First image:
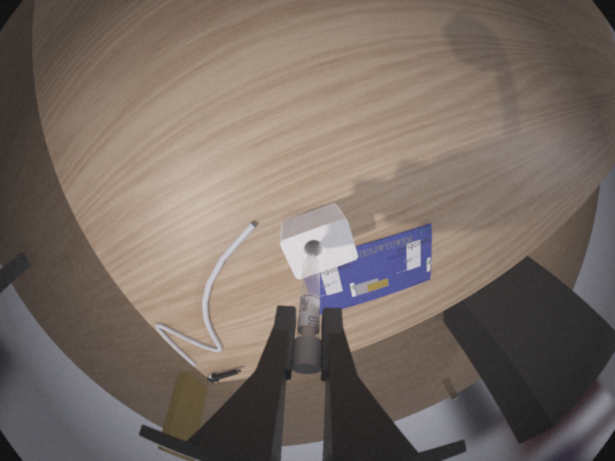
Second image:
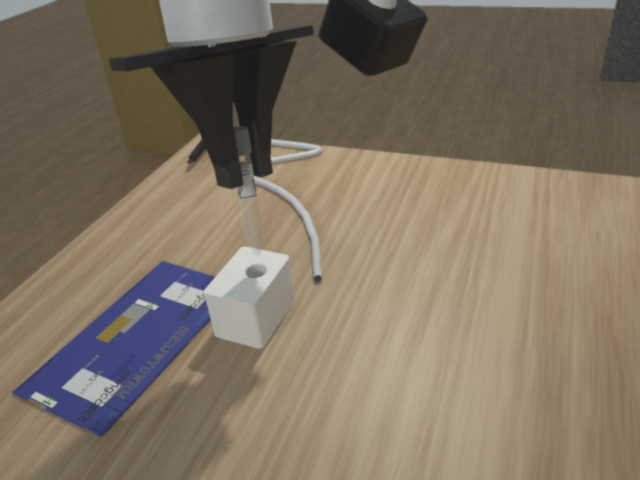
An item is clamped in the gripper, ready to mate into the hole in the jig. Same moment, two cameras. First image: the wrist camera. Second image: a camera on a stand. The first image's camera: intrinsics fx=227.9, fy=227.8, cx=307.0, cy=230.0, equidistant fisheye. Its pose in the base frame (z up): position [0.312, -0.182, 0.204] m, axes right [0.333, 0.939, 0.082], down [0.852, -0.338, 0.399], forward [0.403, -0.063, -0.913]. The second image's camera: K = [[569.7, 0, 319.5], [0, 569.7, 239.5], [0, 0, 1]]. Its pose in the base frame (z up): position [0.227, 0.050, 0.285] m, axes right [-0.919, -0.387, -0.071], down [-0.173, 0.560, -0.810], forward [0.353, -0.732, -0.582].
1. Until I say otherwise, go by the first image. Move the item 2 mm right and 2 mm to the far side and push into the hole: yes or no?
No. Tilt the item's tail end 8.7 degrees right and 8.1 degrees to the near side, pivoting on its tip. Then make that move, and push it straight in.

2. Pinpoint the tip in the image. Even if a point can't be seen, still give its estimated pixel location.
[311, 254]

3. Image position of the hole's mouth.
[313, 248]

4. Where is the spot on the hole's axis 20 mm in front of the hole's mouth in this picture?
[316, 262]

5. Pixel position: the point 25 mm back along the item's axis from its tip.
[310, 281]

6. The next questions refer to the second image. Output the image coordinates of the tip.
[257, 255]

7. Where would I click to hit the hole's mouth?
[255, 270]

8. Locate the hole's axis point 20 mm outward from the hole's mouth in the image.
[251, 245]

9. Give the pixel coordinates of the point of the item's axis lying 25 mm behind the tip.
[251, 218]

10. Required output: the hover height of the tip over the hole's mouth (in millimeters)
12

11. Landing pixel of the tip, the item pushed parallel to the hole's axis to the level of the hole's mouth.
[260, 269]

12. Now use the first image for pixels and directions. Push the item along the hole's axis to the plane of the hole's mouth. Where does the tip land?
[310, 246]

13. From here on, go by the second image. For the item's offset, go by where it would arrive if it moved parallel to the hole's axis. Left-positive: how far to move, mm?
3 mm

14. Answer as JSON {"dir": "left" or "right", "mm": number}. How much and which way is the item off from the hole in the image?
{"dir": "right", "mm": 3}

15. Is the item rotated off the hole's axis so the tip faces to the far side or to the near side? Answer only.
Near side

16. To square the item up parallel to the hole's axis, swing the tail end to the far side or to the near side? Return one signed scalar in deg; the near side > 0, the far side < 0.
11.9
